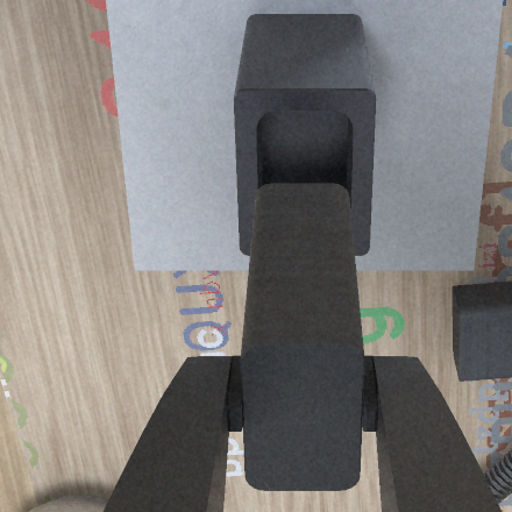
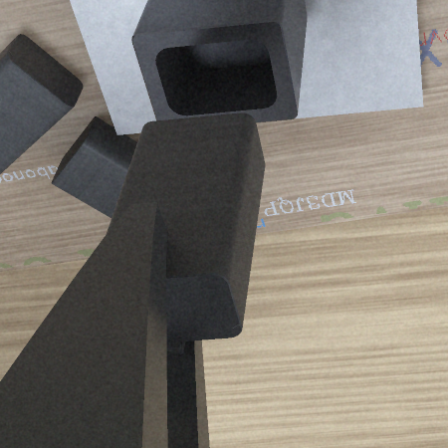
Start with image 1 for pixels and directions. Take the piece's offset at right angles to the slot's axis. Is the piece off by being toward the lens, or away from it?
Away from the lens, 0.9 mm.
